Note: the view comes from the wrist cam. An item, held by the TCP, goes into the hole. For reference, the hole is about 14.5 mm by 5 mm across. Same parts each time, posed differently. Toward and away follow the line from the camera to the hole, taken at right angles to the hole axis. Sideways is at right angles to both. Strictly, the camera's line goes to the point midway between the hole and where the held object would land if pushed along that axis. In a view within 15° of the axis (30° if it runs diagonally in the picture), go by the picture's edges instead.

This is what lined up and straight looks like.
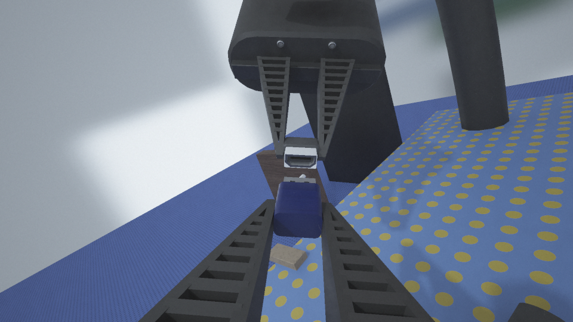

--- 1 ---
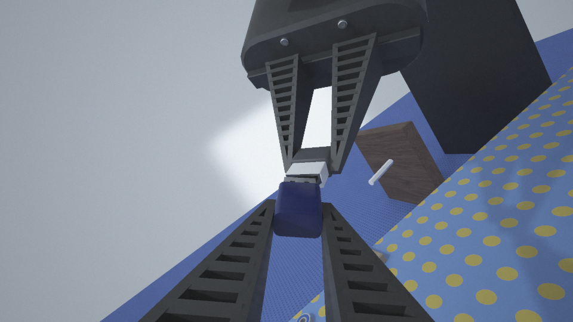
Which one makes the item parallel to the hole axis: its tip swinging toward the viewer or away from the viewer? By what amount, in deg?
Toward, 14 degrees

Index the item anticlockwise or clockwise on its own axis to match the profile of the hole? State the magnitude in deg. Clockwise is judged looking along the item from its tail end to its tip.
Anticlockwise, 16 degrees

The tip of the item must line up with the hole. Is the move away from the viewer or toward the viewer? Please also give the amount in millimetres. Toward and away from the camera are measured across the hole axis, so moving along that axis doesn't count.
Away, 0.3 mm

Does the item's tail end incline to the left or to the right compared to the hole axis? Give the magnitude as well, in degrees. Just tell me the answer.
Right, 13 degrees
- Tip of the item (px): (299, 181)
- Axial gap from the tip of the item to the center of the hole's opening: 2.4 mm

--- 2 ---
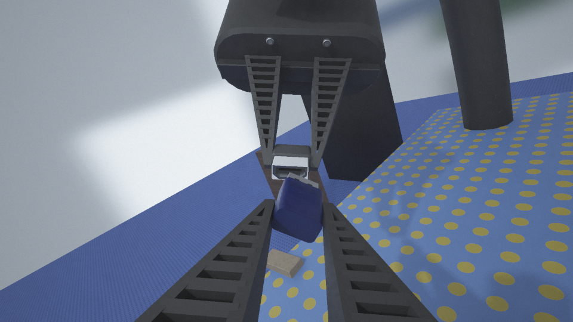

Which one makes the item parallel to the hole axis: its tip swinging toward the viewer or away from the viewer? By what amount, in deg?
0 degrees

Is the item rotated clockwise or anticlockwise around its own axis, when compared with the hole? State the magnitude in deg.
Clockwise, 20 degrees

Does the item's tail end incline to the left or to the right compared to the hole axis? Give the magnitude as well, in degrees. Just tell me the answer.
Left, 3 degrees
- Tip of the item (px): (302, 181)
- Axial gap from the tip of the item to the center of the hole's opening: 7.8 mm

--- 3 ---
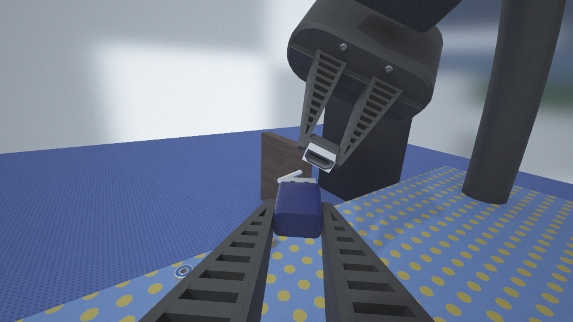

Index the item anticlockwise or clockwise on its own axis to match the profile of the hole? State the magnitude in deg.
Clockwise, 22 degrees

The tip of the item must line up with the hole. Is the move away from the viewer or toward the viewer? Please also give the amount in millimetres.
Away, 0.8 mm

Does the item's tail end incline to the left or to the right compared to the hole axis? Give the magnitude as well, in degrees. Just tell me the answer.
Right, 9 degrees
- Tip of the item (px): (299, 181)
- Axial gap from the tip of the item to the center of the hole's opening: 31.0 mm

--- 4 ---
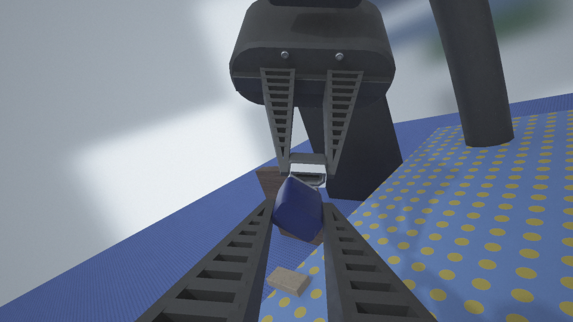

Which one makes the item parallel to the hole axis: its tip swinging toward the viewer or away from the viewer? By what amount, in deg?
Toward, 1 degree

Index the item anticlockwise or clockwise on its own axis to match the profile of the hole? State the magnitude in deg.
Anticlockwise, 28 degrees

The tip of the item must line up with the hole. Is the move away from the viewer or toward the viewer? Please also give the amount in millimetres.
Away, 0.4 mm

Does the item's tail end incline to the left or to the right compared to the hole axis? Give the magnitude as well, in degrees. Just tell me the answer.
Left, 2 degrees
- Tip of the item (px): (300, 184)
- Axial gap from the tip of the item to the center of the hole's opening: 6.9 mm

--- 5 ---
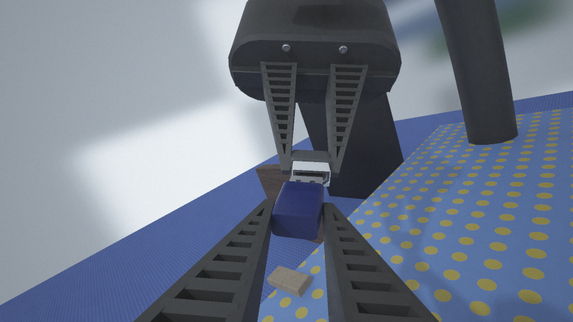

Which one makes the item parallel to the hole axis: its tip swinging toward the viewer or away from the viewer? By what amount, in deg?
Away, 6 degrees

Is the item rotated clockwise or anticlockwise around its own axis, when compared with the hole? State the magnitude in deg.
Anticlockwise, 4 degrees

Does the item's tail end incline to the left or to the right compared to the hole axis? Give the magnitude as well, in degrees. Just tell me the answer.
Left, 9 degrees
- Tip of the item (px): (306, 180)
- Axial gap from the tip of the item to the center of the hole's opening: 2.5 mm

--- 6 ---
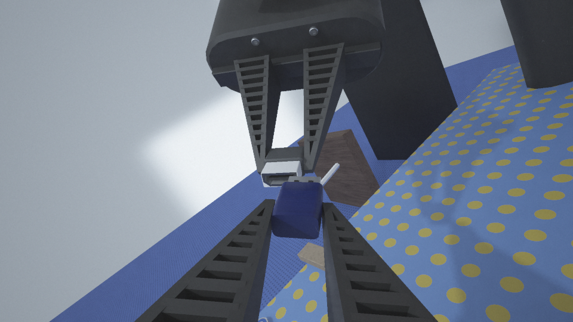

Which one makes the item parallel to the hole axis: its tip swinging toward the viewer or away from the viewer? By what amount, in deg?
Toward, 2 degrees

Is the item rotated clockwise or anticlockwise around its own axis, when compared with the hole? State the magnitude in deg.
Clockwise, 4 degrees

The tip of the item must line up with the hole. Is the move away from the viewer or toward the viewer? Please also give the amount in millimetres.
Away, 4.4 mm
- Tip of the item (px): (305, 180)
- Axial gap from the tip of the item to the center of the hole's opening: 1.1 mm

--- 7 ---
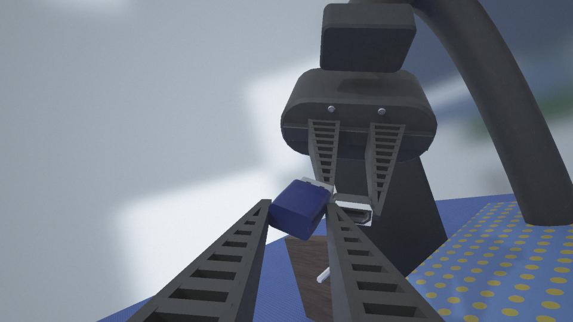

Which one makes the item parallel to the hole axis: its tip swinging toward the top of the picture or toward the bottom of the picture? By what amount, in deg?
Down, 16 degrees

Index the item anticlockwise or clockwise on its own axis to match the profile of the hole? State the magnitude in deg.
Anticlockwise, 9 degrees

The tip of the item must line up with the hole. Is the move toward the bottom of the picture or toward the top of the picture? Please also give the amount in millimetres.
Down, 16.0 mm

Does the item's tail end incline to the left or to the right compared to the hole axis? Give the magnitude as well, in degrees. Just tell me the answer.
Left, 14 degrees
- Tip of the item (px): (317, 185)
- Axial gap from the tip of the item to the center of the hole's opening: 10.3 mm
